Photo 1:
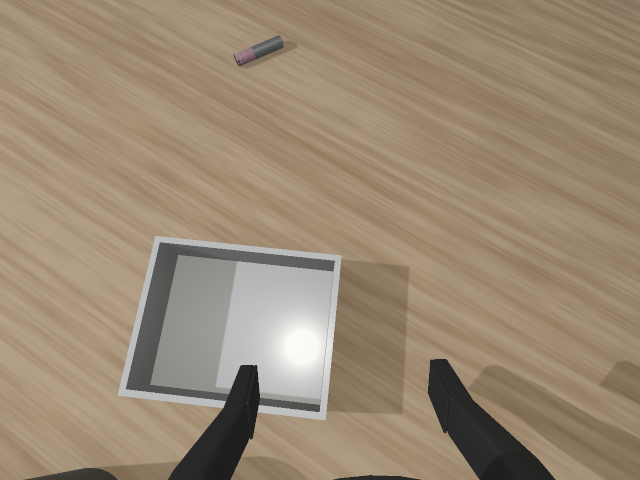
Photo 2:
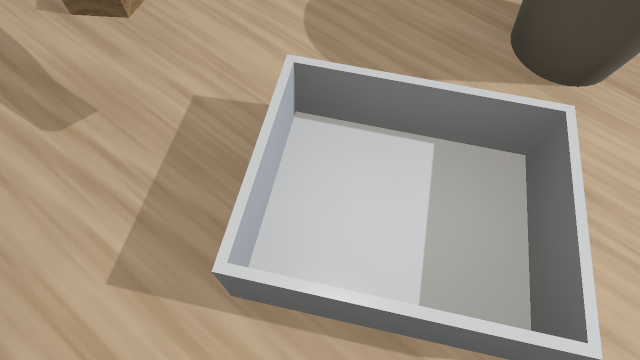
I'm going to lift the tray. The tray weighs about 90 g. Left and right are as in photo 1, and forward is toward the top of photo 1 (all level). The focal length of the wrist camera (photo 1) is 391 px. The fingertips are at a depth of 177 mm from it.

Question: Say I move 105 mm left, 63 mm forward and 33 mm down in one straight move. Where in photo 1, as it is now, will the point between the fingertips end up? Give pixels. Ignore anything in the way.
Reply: (157, 261)

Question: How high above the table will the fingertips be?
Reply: 69 mm

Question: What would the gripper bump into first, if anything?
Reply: Nothing
